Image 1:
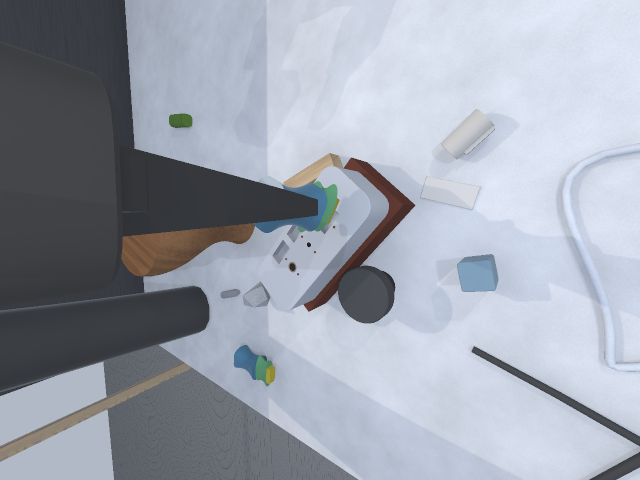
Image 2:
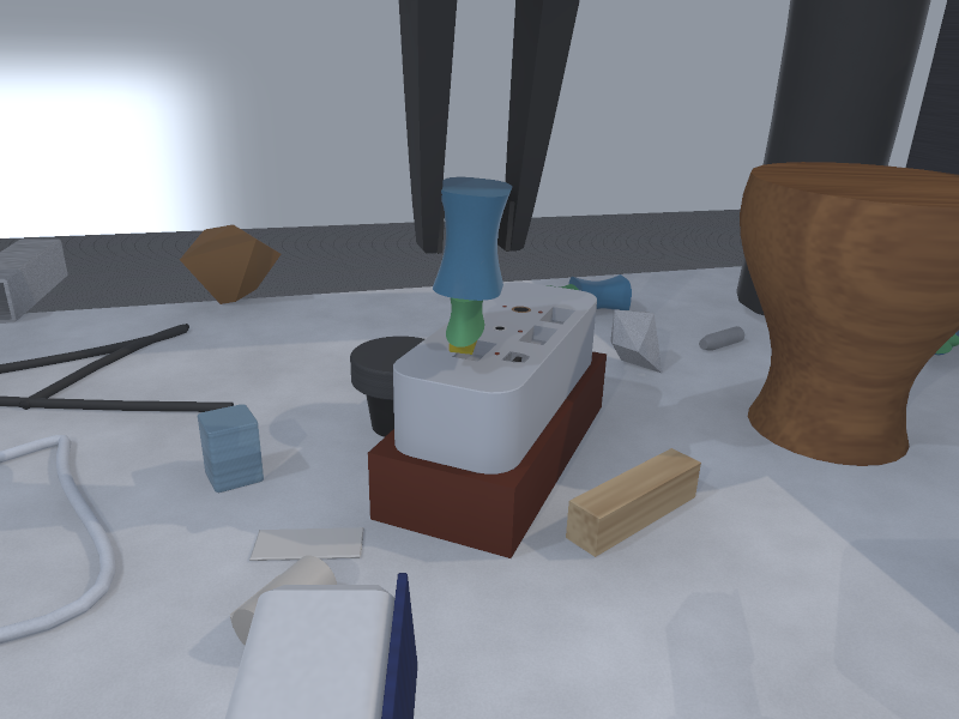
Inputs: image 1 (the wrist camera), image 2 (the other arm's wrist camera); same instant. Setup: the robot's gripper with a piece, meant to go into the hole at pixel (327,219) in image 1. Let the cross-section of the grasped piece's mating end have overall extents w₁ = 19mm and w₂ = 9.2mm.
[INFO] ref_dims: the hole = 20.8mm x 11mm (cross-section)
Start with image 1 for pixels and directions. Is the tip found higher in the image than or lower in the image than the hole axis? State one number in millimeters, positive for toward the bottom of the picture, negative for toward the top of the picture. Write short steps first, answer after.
Tip at (330, 208), hole at (327, 219)
Gap along the axis ≈ 6.6 mm
Pushed straight in, it lands at (335, 208)
Its miss has a component of 10.5 px toward the top of the picture
Scale that way ≈ 1.33 px/mm
Offset = 10.5 / 1.33 = 7.9 mm
Answer: -7.9
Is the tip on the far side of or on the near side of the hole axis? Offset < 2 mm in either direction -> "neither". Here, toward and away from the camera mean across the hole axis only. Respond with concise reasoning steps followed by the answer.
Image 1: tip at (330, 208), hole at (327, 219)
Image 2: tip at (464, 343), hole at (475, 350)
Let g be the gap along the axis, d the offset away from image 1's camera, and s the offset downward in image 1
s ≈ -7.9 mm
In image 1 it looks -2.8 mm out along the axis: 0.56 g + 0.83 d + 0.03 s = -2.8
In image 2 it looks 2.2 mm out along the axis: 0.92 g + 0.14 d + 0.36 s = 2.2
Solving: g = 6.6 mm, d = -7.6 mm
Answer: Near side
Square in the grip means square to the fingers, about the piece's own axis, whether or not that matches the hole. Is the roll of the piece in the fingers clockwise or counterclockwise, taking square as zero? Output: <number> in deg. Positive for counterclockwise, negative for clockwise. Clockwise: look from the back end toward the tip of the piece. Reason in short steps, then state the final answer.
Across its tip, its midline runs from (325, 220) to (335, 197)
Square in the fingers, that would run from (330, 221) to (330, 196)
So it's rolled about 28° clockwise
Answer: -28
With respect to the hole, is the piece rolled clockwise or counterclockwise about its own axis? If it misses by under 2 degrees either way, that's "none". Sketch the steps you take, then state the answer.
Across its tip, its midline runs from (325, 220) to (335, 197)
Matched to the hole, that would run from (323, 218) to (337, 199)
So it's rolled about 15° counterclockwise
Answer: Counterclockwise
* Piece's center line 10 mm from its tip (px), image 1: (322, 208)
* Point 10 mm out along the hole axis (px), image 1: (319, 220)
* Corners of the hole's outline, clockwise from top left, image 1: (330, 204), (339, 214), (324, 234), (315, 224)
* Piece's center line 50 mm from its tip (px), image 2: (473, 216)
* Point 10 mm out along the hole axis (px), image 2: (475, 326)
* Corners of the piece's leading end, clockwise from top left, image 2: (457, 333), (478, 336), (472, 354), (449, 351)
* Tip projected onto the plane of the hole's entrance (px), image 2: (464, 359)
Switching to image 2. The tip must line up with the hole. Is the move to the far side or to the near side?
Far side
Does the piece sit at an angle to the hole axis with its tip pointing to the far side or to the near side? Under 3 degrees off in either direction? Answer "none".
none
